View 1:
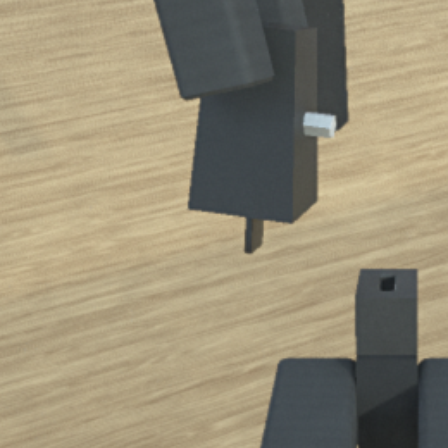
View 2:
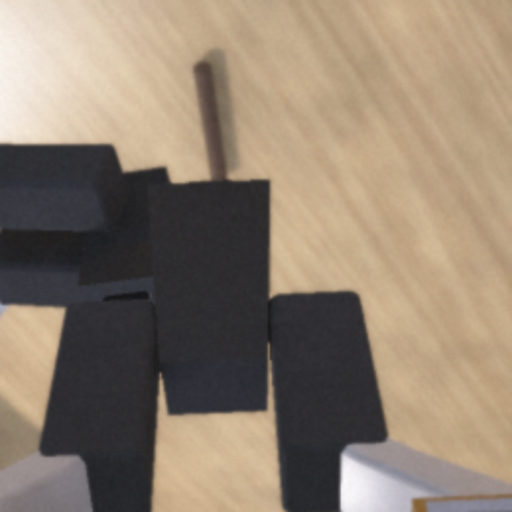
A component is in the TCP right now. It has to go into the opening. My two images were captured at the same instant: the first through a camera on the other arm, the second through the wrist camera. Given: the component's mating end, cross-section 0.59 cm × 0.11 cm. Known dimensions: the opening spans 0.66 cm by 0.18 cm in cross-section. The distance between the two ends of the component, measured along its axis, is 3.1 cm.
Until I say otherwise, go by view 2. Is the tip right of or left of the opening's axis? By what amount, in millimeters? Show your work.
Tip at (210, 183), opening at (126, 298)
Gap along the axis ≈ 0.2 mm
Pushed straight in, it lands at (210, 181)
Its miss has a component of 80.7 px right
Scale that way ≈ 7.39 px/mm
Offset = 80.7 / 7.39 = 10.9 mm
Answer: right, 10.9 mm
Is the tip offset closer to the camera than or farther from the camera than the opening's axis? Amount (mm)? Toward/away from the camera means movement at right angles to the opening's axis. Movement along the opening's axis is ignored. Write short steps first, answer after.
View 2: tip at (210, 183), opening at (126, 298)
View 1: tip at (253, 248), opening at (387, 282)
Let g be the gap along the axis, d the offset away from view 2's camera, and s the offset to the right in view 2
s ≈ 10.9 mm
In view 2 it looks -15.4 mm out along the axis: 0.74 g + 0.67 d - 0.03 s = -15.4
In view 1 it looks -18.9 mm across the axis (right is positive): 0.97 d + 0.26 s = -18.9
Solving: g = -0.1 mm, d = -22.4 mm
Answer: closer, 22.4 mm
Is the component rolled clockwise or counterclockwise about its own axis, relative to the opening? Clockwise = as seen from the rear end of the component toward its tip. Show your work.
Across its tip, its midline runs from (187, 184) to (233, 181)
Matched to the opening, that would run from (188, 186) to (233, 179)
So it's rolled about 8° clockwise
Answer: clockwise
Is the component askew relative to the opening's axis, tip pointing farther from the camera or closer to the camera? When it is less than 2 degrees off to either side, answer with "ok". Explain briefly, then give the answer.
Tip at (210, 183)
30 mm back along its center line: (215, 383)
If it were straight, that would be at (214, 366)
The difference has a component of 18.4 px farther from the camera
At about 5.75 px/mm, that's 18.4 / 5.75 = 3.2 mm
Its rear end leans asin(3.2 / 30) = 6° that way, so its tip points closer to the camera
Answer: closer
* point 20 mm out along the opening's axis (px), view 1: (386, 121)
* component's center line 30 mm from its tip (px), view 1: (264, 28)
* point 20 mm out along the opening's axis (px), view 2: (120, 412)
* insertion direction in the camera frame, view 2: [-0.02, -0.71, 0.71]
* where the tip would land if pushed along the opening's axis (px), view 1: (253, 250)
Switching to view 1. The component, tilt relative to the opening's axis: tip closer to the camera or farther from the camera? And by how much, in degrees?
farther, 1 degree
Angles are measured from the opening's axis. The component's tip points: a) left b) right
a
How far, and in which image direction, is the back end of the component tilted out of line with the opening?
6° to the right
